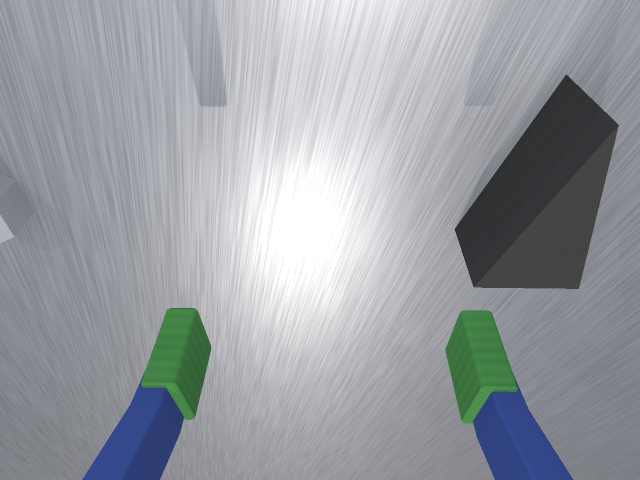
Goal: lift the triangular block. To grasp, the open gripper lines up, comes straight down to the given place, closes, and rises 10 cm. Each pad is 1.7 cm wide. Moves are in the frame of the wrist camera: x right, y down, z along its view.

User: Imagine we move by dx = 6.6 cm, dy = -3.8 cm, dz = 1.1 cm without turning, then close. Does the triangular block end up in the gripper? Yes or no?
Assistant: Yes

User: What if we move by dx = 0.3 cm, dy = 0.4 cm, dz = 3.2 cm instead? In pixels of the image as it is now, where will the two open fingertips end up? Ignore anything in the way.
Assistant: [239, 320] and [429, 322]
